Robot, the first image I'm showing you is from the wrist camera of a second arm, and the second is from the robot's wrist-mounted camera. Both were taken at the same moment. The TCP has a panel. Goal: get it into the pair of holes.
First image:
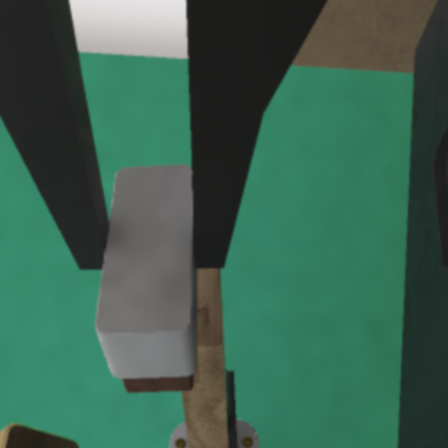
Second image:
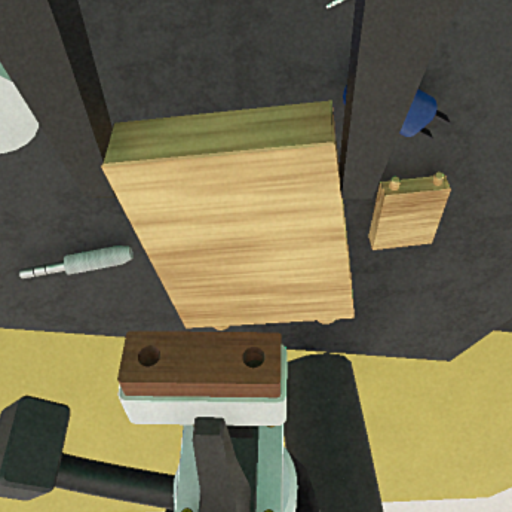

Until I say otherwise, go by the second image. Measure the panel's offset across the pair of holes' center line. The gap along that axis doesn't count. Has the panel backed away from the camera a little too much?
Yes
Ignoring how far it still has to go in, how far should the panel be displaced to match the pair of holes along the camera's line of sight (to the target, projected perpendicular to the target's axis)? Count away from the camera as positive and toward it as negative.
-4.3 mm
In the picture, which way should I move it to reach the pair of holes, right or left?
left
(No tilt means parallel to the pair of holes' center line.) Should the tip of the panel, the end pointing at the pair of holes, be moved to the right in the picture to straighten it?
No
